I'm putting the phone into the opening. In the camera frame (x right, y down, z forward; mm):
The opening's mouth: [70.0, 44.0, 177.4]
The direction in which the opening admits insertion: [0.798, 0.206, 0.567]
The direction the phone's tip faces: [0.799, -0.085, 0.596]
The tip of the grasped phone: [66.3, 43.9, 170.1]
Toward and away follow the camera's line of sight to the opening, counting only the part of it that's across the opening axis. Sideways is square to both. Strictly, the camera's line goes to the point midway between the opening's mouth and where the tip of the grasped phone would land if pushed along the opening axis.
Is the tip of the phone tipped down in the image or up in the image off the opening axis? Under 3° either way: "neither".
up
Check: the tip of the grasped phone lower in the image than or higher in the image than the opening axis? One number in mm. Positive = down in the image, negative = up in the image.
1.8
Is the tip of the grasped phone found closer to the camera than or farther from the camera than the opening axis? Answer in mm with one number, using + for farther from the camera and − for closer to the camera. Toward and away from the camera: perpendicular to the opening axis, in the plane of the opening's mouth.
-3.7
